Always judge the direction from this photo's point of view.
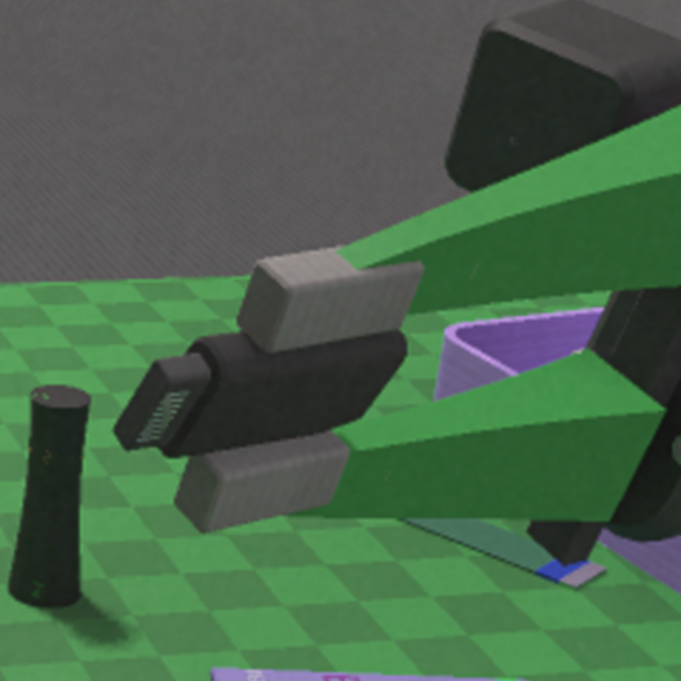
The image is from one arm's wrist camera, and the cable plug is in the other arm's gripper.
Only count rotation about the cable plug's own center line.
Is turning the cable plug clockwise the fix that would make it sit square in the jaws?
No
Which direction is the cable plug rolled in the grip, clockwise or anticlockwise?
Clockwise
